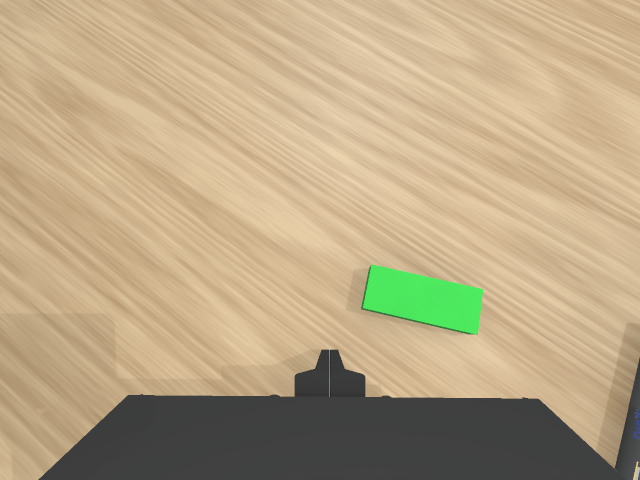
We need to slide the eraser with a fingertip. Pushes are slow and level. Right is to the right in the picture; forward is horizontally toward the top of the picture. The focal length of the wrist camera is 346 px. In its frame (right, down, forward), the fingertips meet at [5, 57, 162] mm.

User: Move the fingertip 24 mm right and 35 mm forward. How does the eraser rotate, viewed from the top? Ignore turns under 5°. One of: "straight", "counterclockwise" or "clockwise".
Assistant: clockwise
